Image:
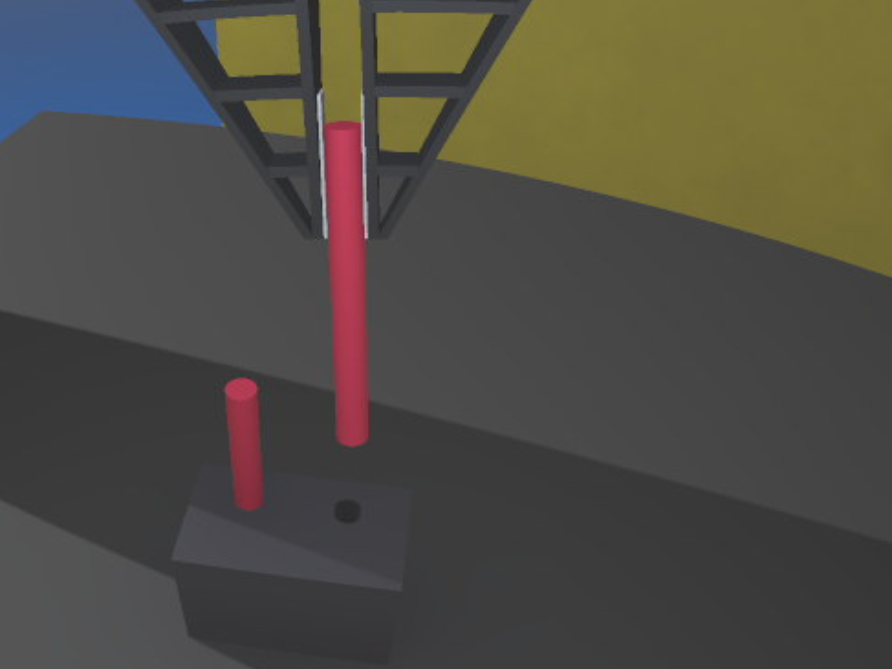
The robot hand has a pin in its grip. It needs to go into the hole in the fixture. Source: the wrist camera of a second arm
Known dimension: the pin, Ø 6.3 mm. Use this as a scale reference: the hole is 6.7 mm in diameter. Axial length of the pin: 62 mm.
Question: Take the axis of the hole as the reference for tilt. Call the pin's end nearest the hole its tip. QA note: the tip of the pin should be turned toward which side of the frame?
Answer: Left
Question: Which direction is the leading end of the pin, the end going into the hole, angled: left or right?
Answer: right
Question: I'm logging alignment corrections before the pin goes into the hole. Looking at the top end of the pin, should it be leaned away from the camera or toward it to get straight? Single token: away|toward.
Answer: toward
